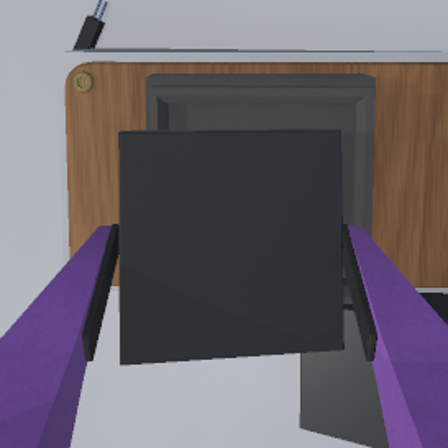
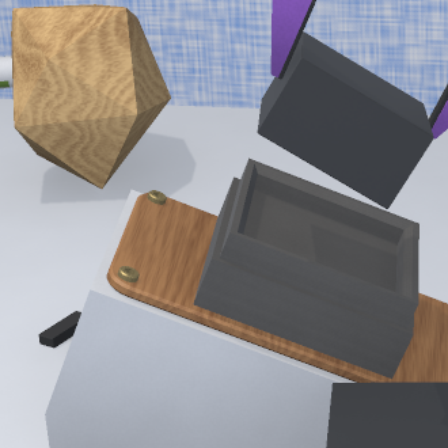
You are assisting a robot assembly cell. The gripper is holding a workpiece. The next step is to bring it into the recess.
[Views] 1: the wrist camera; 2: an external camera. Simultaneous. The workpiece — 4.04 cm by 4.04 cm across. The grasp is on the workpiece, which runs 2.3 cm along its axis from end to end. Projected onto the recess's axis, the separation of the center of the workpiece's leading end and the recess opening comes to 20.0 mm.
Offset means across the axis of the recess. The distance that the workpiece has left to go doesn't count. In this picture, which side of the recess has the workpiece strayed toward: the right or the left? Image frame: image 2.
It has strayed toward the left.
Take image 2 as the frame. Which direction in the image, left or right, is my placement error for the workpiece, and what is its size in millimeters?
Left, 10 mm
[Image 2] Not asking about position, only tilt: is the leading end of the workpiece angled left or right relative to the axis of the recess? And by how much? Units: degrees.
8.7 degrees left
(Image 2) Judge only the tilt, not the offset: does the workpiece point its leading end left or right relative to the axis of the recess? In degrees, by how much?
8.7 degrees left
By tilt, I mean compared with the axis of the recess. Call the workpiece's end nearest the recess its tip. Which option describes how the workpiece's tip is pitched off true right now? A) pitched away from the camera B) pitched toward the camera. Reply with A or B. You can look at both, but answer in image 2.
B
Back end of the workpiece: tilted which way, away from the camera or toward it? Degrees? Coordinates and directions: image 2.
Away from the camera, 9.0°
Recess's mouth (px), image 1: (260, 197)
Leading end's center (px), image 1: (216, 223)
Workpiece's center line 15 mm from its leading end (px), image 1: (227, 236)
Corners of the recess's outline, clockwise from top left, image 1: (165, 104), (357, 104), (353, 288), (167, 287)
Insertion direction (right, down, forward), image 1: [0.01, -0.12, 0.99]
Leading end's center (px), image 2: (322, 153)
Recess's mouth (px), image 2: (329, 227)
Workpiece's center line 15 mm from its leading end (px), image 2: (350, 107)
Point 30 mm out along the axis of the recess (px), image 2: (370, 134)
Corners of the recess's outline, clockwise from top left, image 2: (260, 167), (406, 224), (405, 292), (245, 231)
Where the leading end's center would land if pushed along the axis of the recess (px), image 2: (295, 215)
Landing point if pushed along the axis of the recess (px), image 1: (219, 199)
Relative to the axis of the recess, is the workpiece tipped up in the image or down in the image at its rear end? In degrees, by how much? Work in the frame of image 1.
7.9 degrees up
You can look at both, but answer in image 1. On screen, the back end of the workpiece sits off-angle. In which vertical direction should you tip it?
Down
